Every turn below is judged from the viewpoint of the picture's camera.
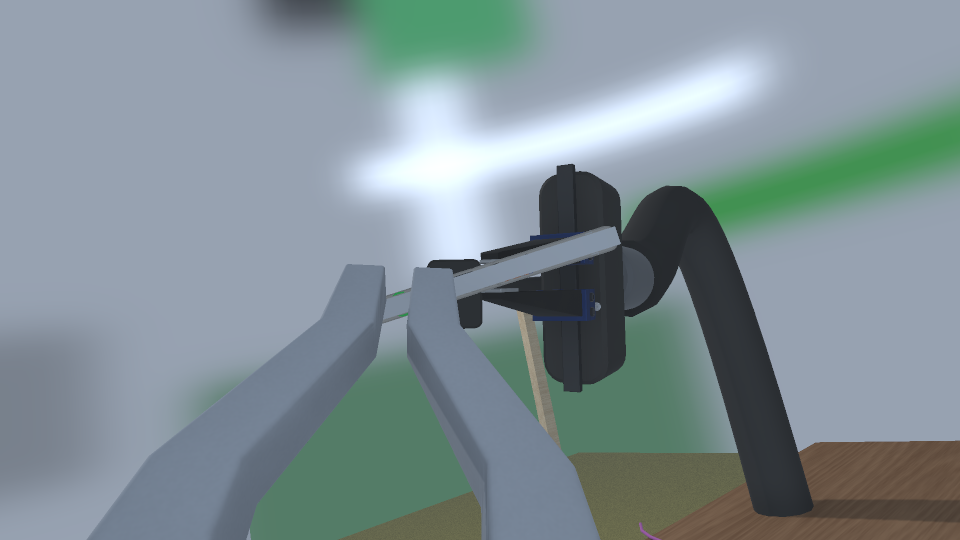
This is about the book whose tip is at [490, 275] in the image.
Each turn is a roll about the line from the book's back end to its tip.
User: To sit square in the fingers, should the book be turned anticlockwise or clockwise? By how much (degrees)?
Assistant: clockwise, 16 degrees
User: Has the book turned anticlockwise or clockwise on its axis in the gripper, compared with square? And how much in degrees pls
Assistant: anticlockwise, 16 degrees
